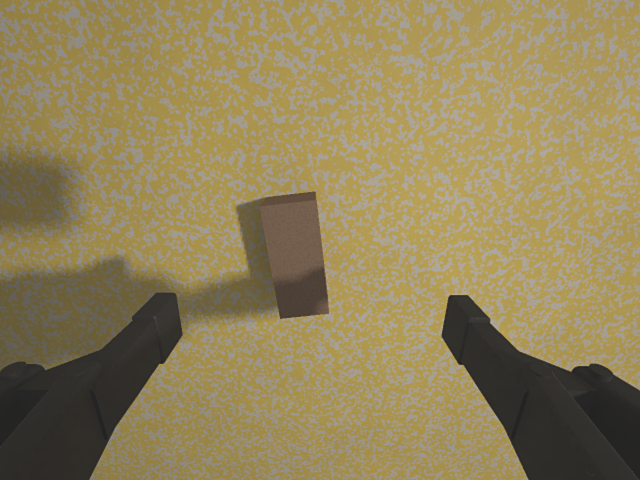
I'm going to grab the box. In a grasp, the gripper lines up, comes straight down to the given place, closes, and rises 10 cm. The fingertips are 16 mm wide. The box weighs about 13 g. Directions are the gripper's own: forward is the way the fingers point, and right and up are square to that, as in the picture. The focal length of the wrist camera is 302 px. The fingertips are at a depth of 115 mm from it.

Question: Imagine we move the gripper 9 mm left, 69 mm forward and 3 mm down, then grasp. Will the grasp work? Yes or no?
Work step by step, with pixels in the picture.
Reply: Open fingertips: [214, 252] and [381, 254]
Their height above the table: 16 mm
Way in: clear.
The fingers overlap it by 10 mm from their tips.
Width at the pads: 31 mm
Once gripped, the pads press on it about 5° from head-on.
Weight: about 13 g
Center of mass: [297, 255], 2 mm horizontally from the middle of where it's gripped
The pads can hold that.
Answer: Yes
